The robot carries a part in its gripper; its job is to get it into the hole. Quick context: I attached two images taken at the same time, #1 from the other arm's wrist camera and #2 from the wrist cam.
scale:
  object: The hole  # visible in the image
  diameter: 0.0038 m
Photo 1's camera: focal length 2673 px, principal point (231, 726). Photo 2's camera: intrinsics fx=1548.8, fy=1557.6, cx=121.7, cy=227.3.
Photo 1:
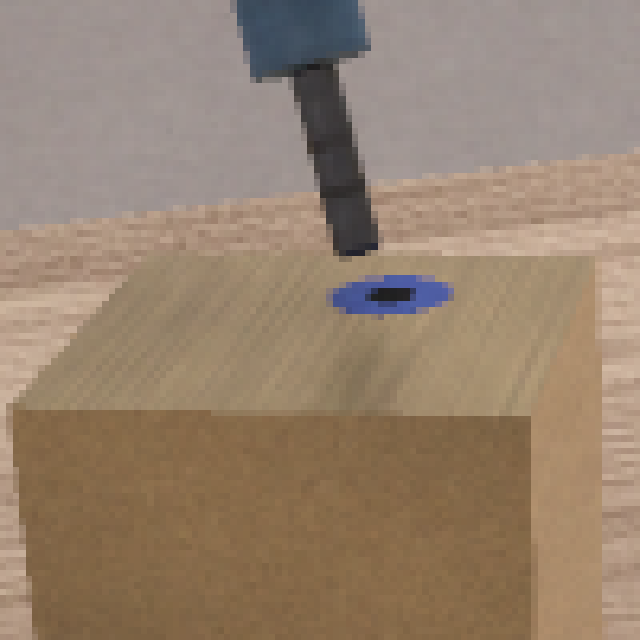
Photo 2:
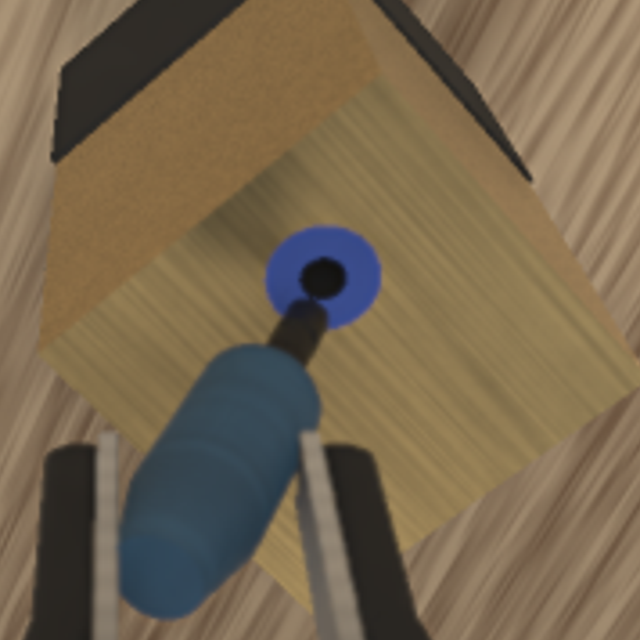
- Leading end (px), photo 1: (359, 255)
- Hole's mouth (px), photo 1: (390, 295)
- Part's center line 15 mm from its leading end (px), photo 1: (308, 51)
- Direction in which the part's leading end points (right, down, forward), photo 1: [0.25, 0.96, 0.14]
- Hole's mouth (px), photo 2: (323, 278)
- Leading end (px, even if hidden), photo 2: (309, 315)
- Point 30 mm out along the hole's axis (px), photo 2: (380, 496)
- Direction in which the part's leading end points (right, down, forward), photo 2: [0.35, -0.38, 0.86]
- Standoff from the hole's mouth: 3.1 mm
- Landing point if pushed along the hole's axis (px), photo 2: (305, 296)
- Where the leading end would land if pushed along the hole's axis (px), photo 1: (361, 296)

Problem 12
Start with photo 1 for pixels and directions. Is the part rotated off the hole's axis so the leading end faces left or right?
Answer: Right

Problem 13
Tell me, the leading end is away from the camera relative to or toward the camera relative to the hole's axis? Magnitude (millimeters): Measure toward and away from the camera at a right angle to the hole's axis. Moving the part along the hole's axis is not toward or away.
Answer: Away, 0.2 mm

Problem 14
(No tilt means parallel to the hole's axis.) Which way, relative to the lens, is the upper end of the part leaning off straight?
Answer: Away from the lens

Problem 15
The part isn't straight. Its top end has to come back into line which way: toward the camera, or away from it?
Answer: toward

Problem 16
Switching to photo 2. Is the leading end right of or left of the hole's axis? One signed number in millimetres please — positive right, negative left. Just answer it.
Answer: -1.7

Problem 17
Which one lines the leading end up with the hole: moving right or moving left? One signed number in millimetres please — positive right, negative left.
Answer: 1.7
